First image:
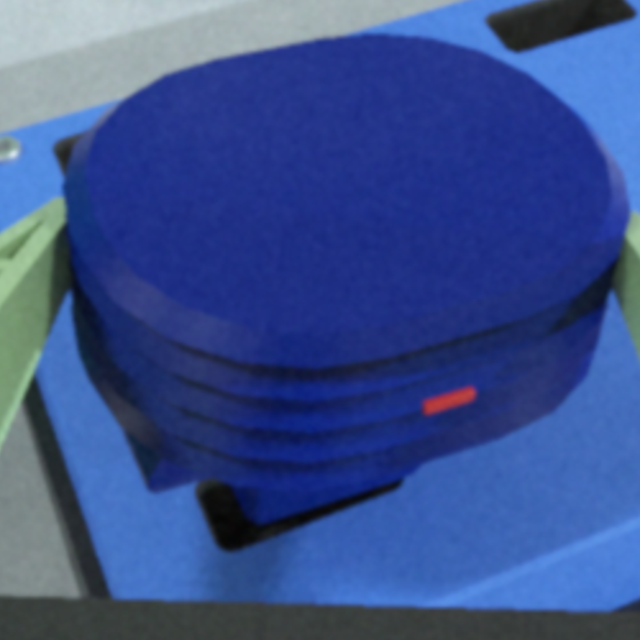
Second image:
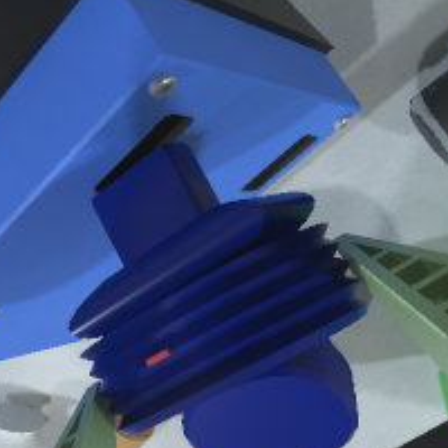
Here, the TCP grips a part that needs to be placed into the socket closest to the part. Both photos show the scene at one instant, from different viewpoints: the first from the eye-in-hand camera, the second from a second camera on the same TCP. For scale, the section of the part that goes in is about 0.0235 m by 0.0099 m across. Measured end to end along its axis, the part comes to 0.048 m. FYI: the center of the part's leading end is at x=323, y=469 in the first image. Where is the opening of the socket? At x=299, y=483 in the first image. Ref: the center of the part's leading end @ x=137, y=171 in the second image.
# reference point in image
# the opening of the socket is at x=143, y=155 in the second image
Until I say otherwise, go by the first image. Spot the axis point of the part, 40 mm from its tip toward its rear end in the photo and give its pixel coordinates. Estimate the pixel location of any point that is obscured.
x=345, y=224
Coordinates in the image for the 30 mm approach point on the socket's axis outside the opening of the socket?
x=290, y=331
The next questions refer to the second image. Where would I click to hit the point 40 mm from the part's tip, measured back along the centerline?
x=226, y=339
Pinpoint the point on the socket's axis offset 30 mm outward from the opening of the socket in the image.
x=217, y=272
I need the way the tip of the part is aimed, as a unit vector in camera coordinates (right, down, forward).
[-0.46, -0.88, 0.11]
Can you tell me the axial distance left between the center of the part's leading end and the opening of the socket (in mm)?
2.1 mm
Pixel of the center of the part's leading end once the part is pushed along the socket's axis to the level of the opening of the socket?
x=132, y=163
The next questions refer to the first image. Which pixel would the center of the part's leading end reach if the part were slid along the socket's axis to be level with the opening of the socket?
x=323, y=479
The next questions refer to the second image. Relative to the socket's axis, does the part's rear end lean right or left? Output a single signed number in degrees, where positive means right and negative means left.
-4
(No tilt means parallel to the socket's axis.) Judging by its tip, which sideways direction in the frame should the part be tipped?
Left
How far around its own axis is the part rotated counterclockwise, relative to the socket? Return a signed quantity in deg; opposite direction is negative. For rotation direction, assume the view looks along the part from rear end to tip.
+1
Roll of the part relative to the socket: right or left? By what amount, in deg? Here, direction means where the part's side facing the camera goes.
left, 1 degree
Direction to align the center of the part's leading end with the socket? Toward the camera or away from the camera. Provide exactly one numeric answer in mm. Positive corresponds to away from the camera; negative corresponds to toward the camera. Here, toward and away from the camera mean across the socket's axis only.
-0.9
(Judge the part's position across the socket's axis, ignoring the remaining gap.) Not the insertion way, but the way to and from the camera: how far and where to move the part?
0.9 mm closer to the camera
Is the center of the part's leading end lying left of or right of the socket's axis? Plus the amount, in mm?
left, 2.9 mm
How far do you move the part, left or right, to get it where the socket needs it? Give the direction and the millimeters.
2.9 mm right
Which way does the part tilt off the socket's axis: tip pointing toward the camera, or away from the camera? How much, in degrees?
toward, 7 degrees
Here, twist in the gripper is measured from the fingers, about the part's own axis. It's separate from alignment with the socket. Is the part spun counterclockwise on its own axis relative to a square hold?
yes
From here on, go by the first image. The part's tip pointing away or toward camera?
toward
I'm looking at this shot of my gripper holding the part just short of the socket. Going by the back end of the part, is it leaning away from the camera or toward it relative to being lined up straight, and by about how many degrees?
Away from the camera, 6°
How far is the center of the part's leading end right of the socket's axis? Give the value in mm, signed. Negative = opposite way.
+3.0
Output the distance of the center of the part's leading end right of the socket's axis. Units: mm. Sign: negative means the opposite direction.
+3.0
